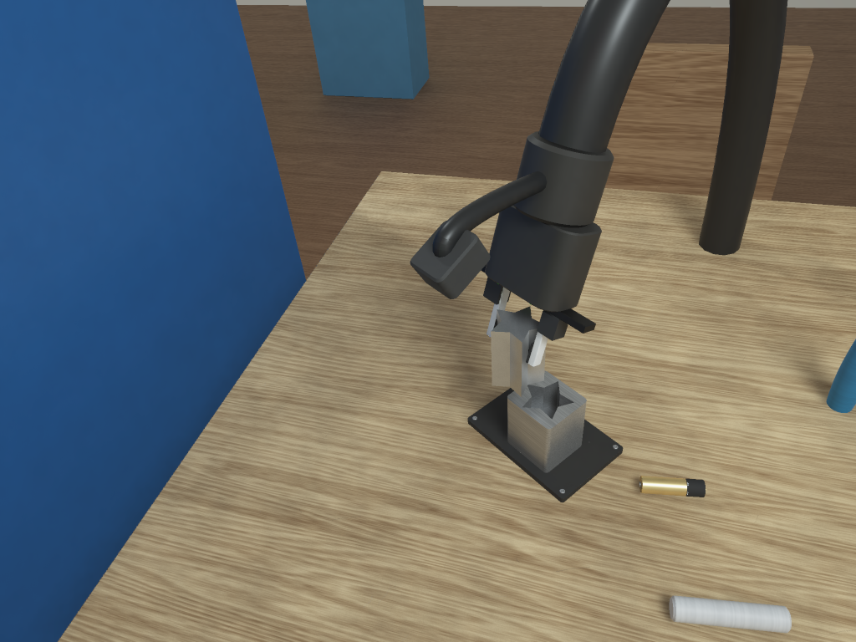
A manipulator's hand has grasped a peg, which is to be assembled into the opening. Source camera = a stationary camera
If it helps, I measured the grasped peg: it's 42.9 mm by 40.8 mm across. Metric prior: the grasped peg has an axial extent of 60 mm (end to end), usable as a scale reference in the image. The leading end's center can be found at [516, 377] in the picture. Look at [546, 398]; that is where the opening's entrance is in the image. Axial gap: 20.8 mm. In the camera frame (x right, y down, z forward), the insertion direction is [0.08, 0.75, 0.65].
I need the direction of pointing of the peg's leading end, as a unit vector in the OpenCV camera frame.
[0.08, 0.75, 0.65]
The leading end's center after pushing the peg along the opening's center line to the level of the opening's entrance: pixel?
[516, 394]
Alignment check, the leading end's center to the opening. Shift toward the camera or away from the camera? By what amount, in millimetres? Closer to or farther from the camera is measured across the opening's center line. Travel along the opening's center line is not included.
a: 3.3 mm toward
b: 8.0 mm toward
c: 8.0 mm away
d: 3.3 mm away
a
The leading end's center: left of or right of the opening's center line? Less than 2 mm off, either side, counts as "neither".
Left
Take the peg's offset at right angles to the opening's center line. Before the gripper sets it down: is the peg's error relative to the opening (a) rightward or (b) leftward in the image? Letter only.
b
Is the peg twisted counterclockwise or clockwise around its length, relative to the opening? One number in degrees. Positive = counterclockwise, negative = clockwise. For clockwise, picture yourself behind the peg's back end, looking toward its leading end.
0
